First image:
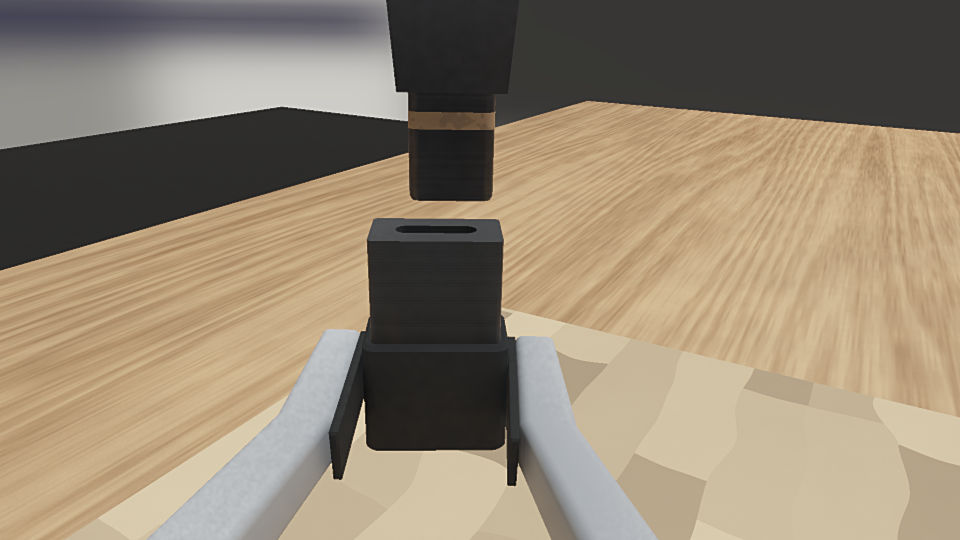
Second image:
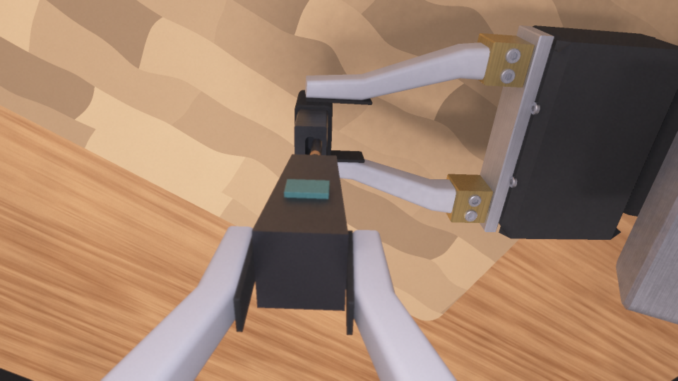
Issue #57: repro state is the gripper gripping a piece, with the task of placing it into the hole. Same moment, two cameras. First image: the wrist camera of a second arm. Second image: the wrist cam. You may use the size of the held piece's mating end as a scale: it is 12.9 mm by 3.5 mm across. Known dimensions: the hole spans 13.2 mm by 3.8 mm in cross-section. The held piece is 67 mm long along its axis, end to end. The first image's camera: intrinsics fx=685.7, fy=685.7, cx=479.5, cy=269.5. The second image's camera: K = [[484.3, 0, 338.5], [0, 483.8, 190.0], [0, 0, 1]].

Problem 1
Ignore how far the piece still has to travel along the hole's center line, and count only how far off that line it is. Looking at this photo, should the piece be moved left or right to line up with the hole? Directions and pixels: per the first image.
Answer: It should be moved left.
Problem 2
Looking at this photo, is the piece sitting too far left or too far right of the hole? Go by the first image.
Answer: It's sitting too far right.
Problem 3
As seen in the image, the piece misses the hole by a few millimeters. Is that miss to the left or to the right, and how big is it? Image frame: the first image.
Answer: To the right, 2 mm
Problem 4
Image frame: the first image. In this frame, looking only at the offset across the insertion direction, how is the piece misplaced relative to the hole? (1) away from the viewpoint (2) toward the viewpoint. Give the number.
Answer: 2
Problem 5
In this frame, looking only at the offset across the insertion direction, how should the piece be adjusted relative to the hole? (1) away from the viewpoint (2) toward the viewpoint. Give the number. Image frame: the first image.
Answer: 1
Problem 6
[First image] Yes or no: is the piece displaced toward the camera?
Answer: Yes
